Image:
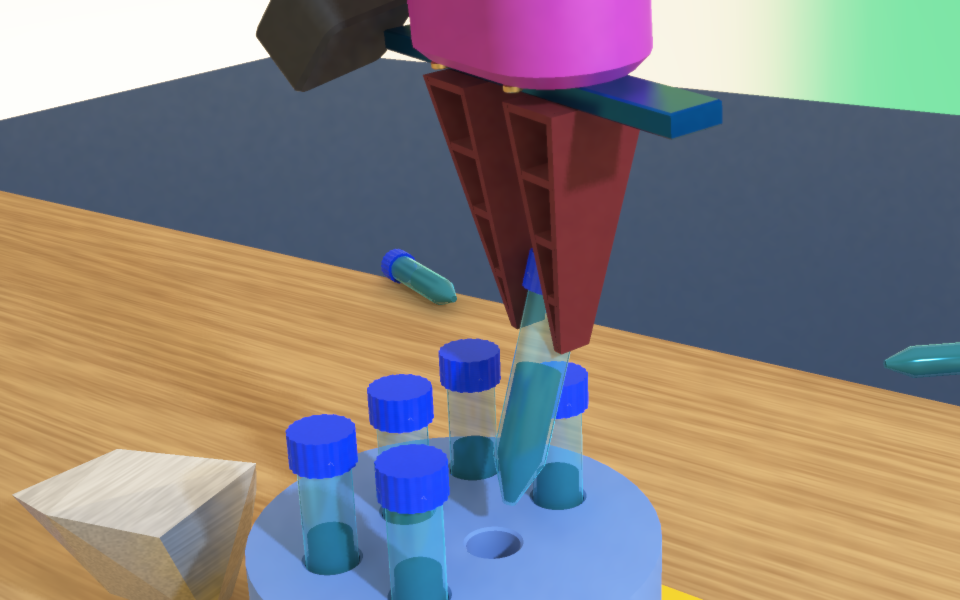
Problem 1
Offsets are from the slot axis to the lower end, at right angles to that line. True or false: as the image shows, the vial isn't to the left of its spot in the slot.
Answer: True
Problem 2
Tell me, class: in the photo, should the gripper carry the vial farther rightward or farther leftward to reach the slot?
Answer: It should carry it farther leftward.
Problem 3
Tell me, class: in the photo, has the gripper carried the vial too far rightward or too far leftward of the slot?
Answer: It has carried it too far rightward.
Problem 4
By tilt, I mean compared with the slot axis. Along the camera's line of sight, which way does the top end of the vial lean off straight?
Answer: Away from the camera
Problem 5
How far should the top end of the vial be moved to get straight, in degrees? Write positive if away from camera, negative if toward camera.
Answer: -9°
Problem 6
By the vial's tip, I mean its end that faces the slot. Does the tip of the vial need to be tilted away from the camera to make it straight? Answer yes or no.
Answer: yes
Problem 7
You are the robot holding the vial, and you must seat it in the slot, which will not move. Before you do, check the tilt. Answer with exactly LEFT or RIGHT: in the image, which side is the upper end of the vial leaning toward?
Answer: RIGHT
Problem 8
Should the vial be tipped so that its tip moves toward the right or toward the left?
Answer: Its tip should move toward the right.
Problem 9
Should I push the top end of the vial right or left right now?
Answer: Left
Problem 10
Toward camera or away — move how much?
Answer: 3 mm toward the camera.
